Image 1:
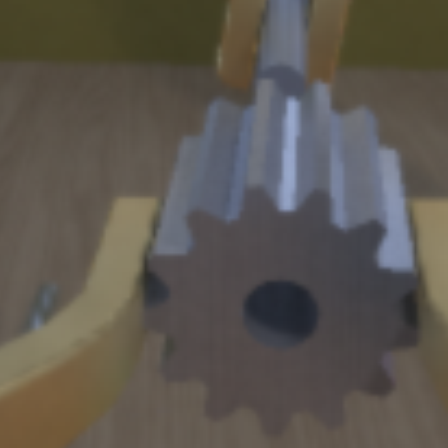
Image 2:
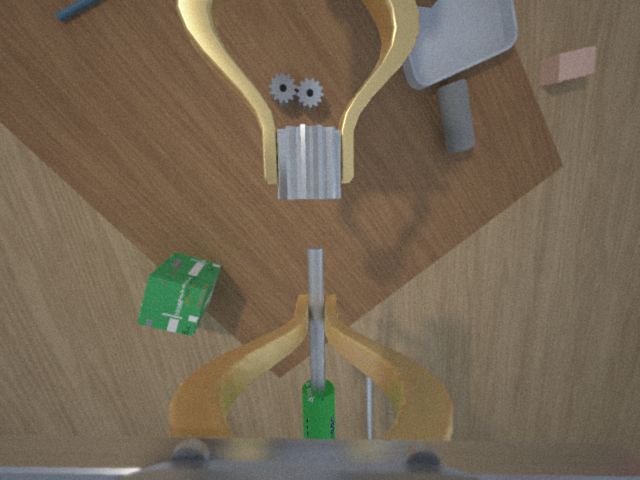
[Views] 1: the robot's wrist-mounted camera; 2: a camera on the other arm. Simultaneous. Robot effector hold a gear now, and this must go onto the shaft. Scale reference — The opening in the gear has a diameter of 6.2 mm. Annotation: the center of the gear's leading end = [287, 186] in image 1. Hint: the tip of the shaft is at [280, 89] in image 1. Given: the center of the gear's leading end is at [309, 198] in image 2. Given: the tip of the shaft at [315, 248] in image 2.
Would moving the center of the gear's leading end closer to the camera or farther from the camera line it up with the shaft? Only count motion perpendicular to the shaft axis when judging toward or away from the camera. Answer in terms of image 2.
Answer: closer
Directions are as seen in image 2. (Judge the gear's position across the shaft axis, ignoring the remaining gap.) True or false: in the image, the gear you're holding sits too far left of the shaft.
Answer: True
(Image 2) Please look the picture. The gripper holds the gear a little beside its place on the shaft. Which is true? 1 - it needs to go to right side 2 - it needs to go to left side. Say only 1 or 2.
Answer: 1
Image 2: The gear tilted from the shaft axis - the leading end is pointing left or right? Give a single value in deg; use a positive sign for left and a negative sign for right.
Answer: 0.3
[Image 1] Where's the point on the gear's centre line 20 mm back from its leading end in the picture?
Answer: [281, 295]
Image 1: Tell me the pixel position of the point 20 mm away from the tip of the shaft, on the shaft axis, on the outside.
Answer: [275, 166]
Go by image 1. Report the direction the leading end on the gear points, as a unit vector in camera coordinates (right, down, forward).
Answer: [0.04, -0.26, 0.96]
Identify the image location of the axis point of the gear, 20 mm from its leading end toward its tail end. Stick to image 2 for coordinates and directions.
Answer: [308, 141]
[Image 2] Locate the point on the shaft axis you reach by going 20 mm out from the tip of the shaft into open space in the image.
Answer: [313, 192]
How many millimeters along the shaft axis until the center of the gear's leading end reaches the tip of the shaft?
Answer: 18 mm
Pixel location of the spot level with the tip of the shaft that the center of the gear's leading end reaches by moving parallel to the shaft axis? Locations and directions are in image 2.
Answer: [310, 246]
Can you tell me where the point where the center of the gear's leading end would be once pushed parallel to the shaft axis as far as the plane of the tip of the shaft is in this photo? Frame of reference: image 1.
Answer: [290, 115]
